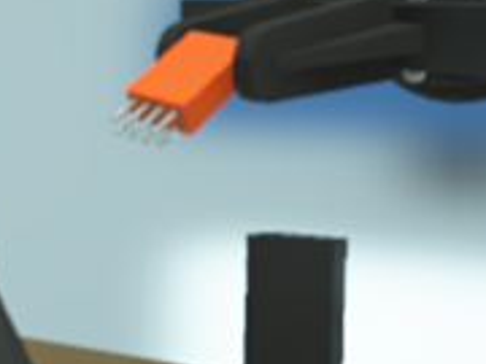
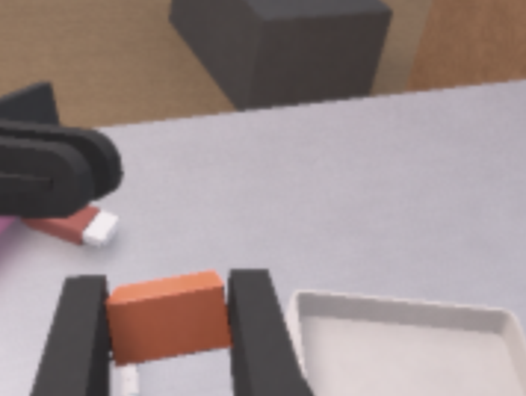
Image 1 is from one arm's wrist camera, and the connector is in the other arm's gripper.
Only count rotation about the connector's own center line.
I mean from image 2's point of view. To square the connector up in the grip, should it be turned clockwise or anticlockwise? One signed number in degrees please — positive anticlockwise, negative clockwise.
-7
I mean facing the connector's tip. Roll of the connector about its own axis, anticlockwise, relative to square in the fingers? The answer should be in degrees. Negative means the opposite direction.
-7
